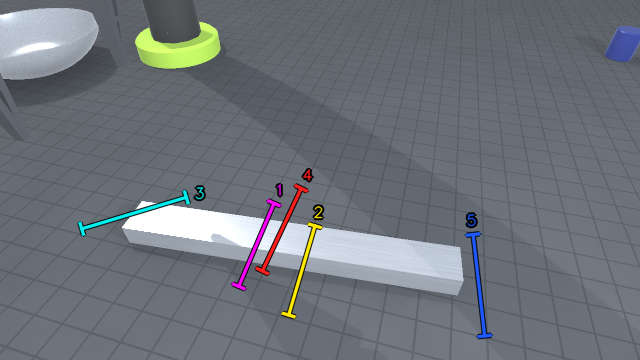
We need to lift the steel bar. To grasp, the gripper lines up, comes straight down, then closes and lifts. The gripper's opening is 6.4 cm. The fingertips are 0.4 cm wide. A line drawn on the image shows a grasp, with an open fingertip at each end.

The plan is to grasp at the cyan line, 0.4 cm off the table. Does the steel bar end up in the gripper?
No
